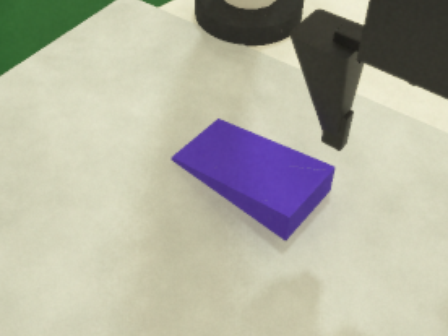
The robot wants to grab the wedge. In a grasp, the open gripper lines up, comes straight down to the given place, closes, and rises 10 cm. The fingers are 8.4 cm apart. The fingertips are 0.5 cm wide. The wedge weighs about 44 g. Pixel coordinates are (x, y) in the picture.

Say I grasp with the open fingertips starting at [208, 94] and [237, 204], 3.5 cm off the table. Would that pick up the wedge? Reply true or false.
false
